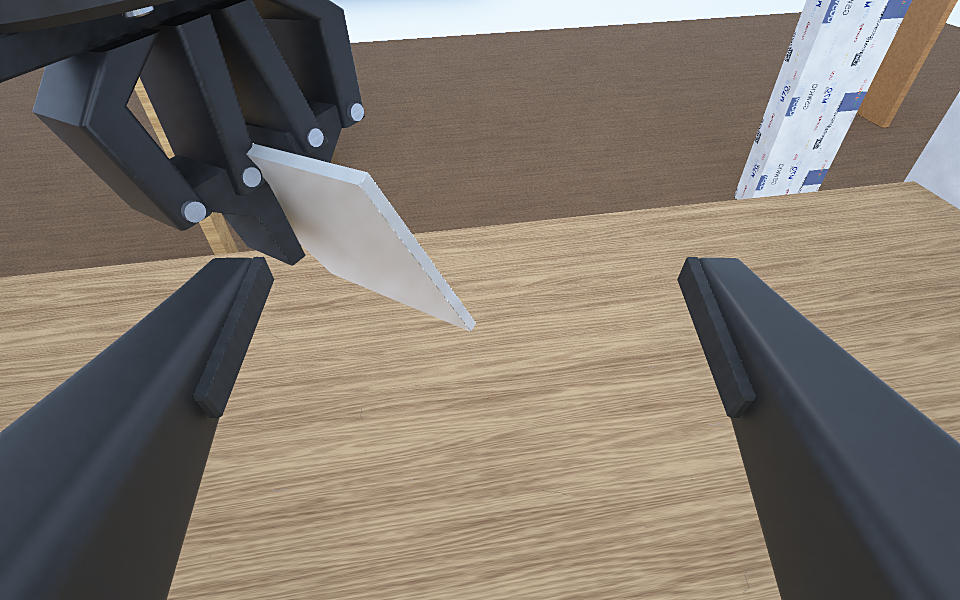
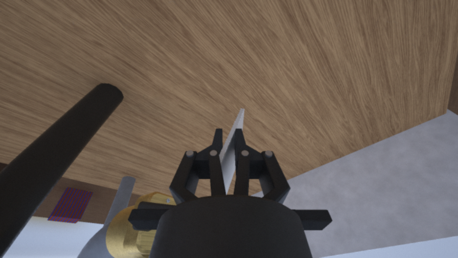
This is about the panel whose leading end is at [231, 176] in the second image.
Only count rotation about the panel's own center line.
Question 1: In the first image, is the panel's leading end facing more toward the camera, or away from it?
Toward
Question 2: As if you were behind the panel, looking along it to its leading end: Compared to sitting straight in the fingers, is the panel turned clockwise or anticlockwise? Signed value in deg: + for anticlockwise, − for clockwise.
-18
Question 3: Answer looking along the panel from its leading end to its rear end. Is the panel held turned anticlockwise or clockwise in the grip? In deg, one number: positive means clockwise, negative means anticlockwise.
-18
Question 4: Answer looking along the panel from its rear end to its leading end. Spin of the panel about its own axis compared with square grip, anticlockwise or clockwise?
Clockwise
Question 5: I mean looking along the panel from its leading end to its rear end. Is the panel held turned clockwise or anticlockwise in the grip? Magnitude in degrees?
18 degrees anticlockwise
